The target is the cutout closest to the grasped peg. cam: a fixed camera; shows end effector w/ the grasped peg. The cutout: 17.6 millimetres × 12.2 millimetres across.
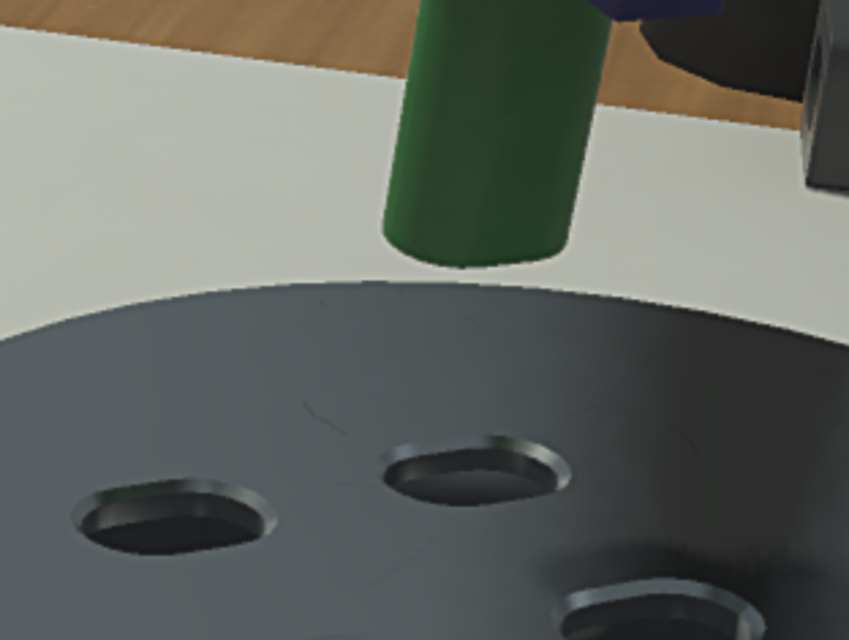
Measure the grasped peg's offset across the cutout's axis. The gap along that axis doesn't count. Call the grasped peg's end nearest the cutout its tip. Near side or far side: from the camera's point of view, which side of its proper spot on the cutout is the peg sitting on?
Near side
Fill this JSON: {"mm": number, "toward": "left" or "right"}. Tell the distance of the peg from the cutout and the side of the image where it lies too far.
{"mm": 3, "toward": "left"}
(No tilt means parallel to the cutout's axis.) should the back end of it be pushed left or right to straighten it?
left
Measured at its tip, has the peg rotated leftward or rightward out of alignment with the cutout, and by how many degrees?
Leftward, 3°
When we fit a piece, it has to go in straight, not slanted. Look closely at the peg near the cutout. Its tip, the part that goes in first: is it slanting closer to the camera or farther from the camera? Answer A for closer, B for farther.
B
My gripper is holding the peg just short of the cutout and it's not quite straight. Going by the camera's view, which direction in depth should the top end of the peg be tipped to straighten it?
Away from the camera
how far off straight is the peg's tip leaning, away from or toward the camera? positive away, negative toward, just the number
+5°
